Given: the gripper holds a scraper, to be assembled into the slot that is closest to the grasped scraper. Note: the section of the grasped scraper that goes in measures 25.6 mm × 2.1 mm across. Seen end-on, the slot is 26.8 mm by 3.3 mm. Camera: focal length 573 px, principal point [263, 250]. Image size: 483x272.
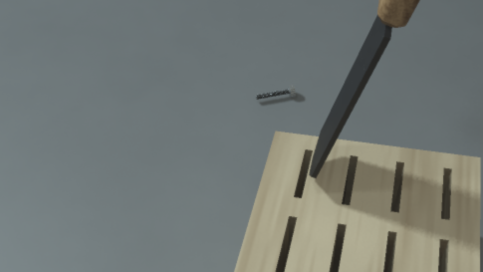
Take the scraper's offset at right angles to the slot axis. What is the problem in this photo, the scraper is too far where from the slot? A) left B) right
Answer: B
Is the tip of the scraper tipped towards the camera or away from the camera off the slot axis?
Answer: Away
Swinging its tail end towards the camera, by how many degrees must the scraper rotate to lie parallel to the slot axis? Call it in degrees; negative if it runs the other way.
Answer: -1.6
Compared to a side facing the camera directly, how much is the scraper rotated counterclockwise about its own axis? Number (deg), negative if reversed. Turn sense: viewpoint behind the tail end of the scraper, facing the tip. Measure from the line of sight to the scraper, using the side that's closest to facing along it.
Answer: 11.2
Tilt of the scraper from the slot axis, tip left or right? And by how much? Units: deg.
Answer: Left, 16.7°
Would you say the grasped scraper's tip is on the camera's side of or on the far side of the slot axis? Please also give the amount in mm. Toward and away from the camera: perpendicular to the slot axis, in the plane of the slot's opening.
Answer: Far side, 2 mm
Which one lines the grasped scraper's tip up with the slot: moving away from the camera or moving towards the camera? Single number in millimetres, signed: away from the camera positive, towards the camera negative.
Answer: -2
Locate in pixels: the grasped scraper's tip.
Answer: [311, 166]
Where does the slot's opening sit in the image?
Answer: [303, 173]
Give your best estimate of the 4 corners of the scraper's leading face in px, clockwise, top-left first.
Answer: [312, 158], [314, 159], [311, 175], [308, 174]
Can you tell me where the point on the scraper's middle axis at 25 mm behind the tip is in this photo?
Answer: [333, 124]
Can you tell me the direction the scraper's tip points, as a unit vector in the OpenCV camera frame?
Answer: [-0.25, 0.51, 0.82]
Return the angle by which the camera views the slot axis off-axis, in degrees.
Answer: 42.5°
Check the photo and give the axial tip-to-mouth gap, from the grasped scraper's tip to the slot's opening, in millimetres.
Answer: 2 mm
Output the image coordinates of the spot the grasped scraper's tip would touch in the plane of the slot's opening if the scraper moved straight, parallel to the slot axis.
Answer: [311, 170]
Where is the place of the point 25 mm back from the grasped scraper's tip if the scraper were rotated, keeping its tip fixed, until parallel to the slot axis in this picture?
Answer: [314, 120]
